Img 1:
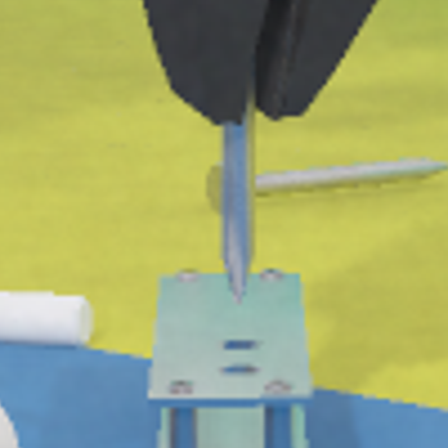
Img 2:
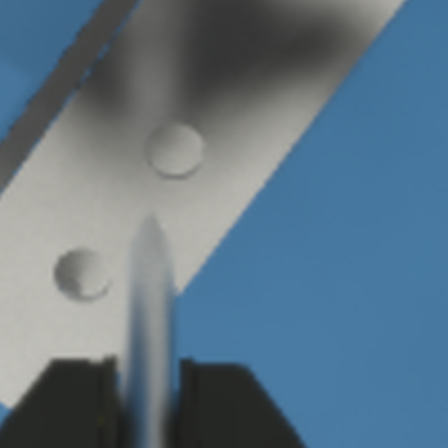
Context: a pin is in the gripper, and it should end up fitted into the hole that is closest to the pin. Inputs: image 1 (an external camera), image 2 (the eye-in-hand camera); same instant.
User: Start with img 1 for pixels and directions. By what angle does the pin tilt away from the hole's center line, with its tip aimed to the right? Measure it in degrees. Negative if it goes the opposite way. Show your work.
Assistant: Tip at (238, 304)
20 mm back along its center line: (237, 191)
If it were straight, that would be at (236, 190)
The difference has a component of 1.7 px to the right
At about 5.78 px/mm, that's 1.7 / 5.78 = 0.3 mm
Its back end leans asin(0.3 / 20) = 1° that way, so its tip points to the left
Final answer: -1
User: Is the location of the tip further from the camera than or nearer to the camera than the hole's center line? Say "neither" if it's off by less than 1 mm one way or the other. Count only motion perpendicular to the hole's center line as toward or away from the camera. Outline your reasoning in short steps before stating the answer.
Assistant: Img 1: tip at (238, 304), hole at (239, 344)
Img 2: tip at (150, 214), hole at (174, 151)
Let g be the gap along the axis, d the offset away from img 1's camera, and s the offset to the right in img 1
s ≈ -0.1 mm
In img 1 it looks 7.1 mm out along the axis: 0.98 g + 0.2 d = 7.1
In img 2 it looks 7.5 mm out along the axis: 0.44 g - 0.73 d + 0.53 s = 7.5
Solving: g = 8.3 mm, d = -5.3 mm
Final answer: Nearer
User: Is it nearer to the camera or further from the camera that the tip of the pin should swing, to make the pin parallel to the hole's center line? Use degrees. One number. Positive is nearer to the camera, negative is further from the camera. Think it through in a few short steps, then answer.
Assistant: If it were straight, the pin would be seen about 79° from end-on
It's seen about 78° from end-on
Its back end leans 79 - 78 = 1° nearer to the camera, so its tip points further from the camera
Final answer: 1
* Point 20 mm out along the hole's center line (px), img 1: (237, 232)
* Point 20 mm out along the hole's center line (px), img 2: (177, 232)
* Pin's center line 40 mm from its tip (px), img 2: (148, 440)
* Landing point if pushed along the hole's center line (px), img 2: (151, 182)
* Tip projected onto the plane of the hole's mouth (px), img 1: (238, 351)
